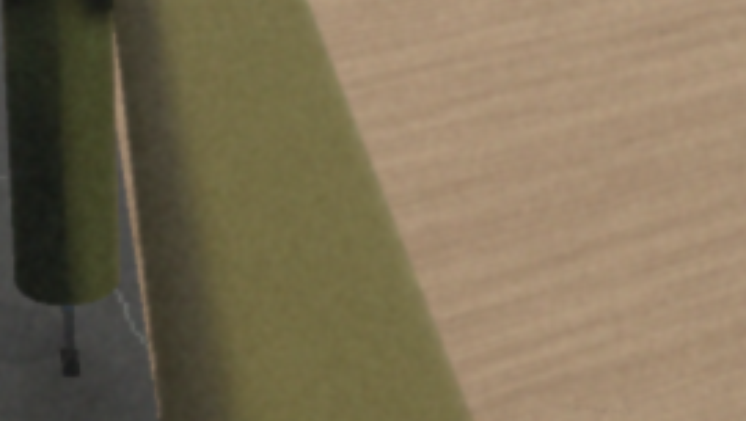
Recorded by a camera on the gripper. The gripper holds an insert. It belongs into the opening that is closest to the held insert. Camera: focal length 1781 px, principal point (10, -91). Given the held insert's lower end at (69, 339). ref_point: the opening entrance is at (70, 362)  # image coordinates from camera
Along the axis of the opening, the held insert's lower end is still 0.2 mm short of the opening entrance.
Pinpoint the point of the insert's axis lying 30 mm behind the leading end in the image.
(58, 28)

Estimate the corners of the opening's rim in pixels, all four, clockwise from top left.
(60, 348), (78, 348), (80, 376), (62, 376)

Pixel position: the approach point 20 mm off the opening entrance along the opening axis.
(72, 156)

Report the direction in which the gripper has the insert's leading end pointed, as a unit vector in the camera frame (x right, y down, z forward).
[0.04, 0.94, 0.32]

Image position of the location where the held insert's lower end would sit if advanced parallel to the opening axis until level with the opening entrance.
(69, 341)

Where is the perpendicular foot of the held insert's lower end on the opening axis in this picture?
(70, 360)

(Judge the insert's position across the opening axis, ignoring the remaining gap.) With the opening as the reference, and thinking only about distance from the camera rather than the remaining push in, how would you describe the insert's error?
Further from the camera than the target

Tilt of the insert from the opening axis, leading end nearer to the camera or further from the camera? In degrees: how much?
0 degrees

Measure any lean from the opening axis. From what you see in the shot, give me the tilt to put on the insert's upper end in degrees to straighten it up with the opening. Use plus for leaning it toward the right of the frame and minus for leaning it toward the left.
2°
